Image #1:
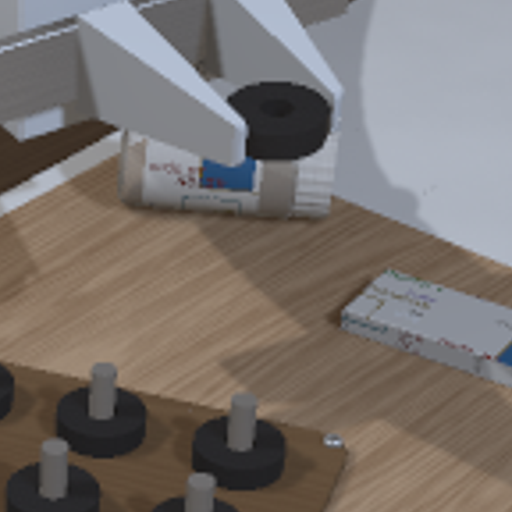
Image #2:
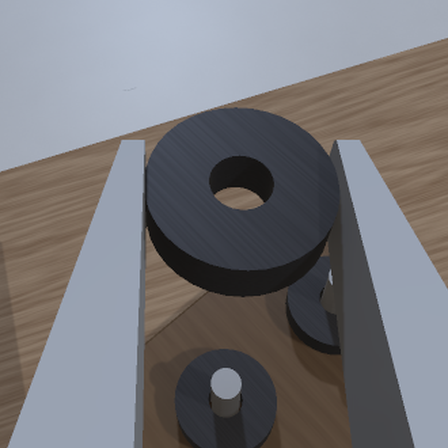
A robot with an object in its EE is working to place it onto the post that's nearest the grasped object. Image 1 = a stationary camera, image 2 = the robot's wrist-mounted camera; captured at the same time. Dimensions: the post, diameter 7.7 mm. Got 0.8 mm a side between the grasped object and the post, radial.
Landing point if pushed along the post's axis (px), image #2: (229,379)
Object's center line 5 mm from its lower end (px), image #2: (239,194)
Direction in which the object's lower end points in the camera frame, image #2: [0.00, 0.62, 0.79]
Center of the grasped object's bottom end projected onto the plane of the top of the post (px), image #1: (244,401)
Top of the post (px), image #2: (226,383)
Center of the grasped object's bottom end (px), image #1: (274,135)
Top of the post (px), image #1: (244,399)
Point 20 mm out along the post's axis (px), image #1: (251,341)
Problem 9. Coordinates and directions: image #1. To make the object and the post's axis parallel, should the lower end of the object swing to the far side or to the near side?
Near side
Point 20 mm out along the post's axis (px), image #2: (227,358)
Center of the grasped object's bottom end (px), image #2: (236,212)
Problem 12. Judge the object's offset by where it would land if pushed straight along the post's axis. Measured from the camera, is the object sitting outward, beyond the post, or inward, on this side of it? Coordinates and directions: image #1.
Inward
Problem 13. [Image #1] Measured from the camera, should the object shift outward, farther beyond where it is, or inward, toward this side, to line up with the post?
Outward
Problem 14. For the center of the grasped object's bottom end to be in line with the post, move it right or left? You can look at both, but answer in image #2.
Left
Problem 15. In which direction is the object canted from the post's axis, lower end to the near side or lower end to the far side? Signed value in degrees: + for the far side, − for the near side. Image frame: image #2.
-3
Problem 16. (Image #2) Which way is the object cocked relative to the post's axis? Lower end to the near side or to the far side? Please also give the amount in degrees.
3° to the near side
